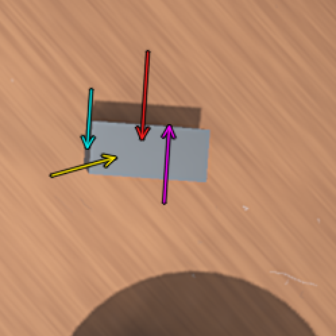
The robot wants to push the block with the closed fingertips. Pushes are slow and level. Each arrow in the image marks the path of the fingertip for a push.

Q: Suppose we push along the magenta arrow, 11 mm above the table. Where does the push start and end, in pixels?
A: From (164, 202) to (169, 126)

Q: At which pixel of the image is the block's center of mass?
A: (142, 149)

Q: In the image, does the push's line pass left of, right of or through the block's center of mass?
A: Right of it

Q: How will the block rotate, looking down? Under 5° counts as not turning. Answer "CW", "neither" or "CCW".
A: CCW
